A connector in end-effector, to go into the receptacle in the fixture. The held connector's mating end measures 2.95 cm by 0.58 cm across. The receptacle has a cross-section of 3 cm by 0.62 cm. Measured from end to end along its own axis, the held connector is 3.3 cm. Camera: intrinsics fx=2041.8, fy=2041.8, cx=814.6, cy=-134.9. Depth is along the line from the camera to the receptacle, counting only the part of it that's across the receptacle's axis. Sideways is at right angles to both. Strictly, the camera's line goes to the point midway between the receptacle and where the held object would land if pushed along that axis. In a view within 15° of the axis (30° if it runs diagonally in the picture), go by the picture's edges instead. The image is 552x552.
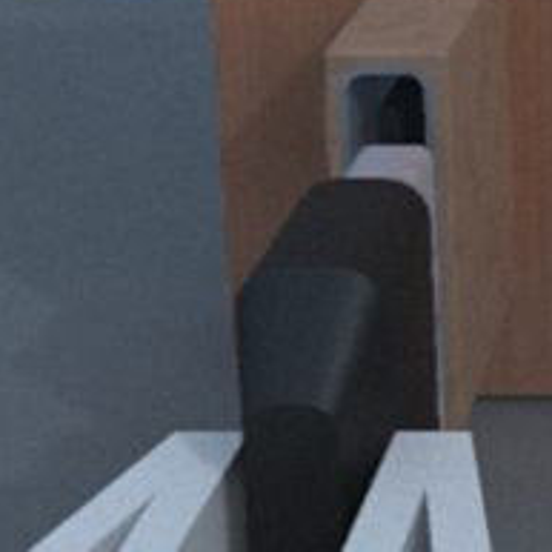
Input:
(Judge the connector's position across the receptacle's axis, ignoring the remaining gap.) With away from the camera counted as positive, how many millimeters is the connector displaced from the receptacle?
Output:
1.5 mm
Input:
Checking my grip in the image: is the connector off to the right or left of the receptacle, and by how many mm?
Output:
Right, 3.3 mm
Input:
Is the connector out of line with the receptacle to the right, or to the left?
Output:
right
